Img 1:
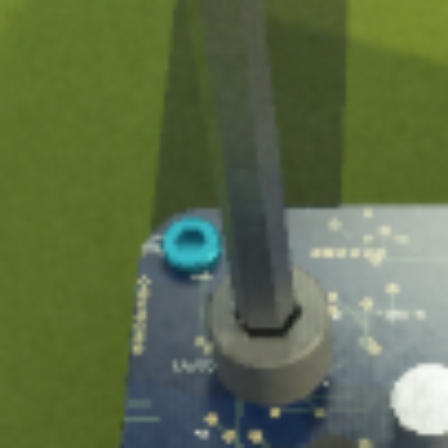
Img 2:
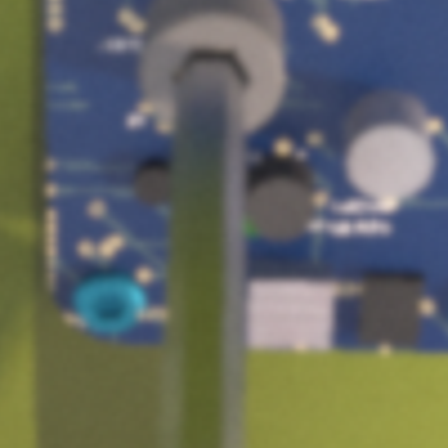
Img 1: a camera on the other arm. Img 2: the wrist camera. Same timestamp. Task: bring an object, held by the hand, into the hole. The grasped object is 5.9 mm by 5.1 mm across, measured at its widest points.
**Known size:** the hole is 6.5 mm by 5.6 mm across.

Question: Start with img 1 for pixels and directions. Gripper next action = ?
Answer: It's lined up and straight, so guide it straight in.
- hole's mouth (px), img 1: x=267, y=311
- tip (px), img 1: x=265, y=307
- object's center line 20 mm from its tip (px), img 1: x=249, y=189
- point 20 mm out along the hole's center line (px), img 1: x=251, y=194
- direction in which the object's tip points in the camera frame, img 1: [0.04, 0.57, 0.82]
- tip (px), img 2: x=210, y=88
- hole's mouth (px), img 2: x=211, y=79
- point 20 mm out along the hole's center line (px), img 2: x=208, y=208
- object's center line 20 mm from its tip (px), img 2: x=206, y=217
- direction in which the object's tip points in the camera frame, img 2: [-0.01, -0.65, 0.76]
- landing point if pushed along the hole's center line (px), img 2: x=210, y=81
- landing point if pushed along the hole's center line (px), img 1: x=266, y=313
